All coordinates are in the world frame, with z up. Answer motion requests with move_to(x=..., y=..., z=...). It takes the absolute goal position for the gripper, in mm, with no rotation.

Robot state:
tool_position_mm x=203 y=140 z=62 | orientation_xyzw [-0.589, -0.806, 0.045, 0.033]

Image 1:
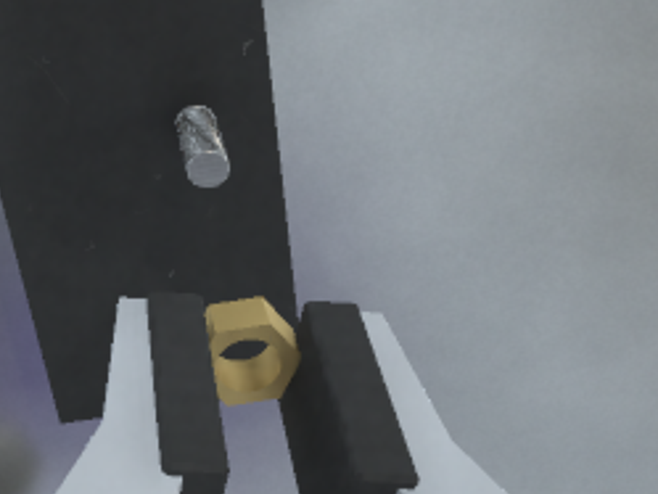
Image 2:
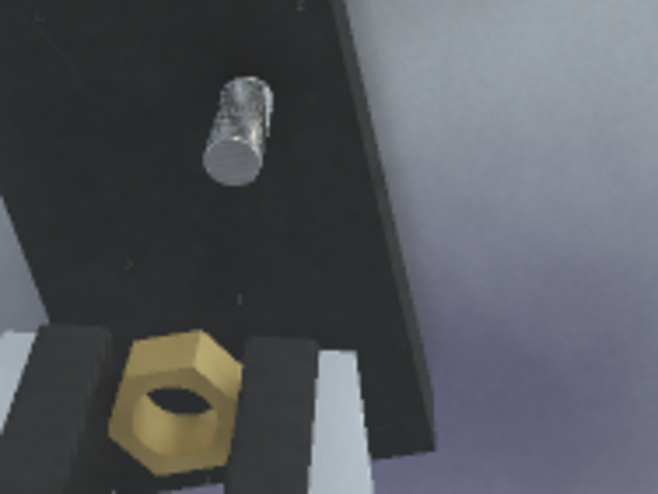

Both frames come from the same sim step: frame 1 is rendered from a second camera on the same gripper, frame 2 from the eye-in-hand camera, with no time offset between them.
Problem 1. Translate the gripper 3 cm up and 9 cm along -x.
move_to(x=113, y=140, z=92)
